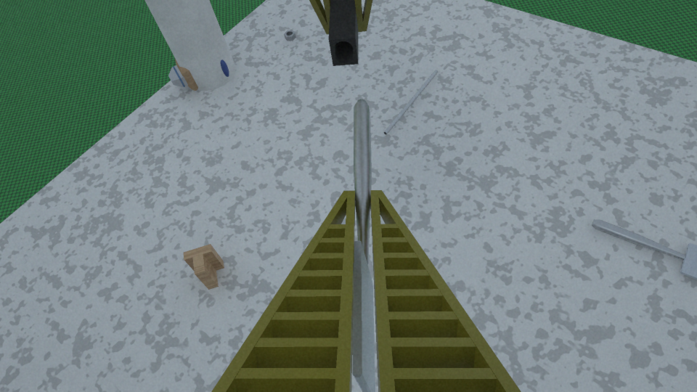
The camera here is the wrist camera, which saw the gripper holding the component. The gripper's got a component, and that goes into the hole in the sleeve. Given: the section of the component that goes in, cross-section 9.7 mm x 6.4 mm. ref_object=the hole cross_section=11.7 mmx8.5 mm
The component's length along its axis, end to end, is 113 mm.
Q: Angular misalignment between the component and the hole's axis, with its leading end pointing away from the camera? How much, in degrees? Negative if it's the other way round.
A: 0.0

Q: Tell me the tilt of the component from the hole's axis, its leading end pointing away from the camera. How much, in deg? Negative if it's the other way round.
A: 0.0

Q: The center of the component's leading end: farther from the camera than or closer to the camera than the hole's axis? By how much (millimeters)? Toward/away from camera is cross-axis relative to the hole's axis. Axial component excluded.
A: 3.2 mm farther

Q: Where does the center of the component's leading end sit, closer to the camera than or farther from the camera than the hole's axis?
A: farther

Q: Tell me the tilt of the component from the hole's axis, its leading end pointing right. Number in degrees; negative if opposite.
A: 0.0

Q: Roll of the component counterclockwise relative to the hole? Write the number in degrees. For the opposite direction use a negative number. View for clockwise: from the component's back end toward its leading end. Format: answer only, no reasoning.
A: 3.2

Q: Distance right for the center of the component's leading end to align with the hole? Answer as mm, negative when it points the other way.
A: -7.8

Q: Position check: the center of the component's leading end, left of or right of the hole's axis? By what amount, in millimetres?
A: 7.8 mm right

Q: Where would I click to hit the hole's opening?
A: (343, 52)

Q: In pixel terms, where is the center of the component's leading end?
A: (361, 104)

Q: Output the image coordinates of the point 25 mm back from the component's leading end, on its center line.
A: (362, 150)

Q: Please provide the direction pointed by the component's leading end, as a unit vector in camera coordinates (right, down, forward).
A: [0.01, -0.82, 0.57]

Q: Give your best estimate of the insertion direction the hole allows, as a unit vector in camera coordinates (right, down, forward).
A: [0.01, -0.82, 0.57]

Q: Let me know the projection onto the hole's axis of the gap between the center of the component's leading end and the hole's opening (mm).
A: 28.8

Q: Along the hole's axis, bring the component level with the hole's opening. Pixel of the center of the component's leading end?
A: (361, 58)
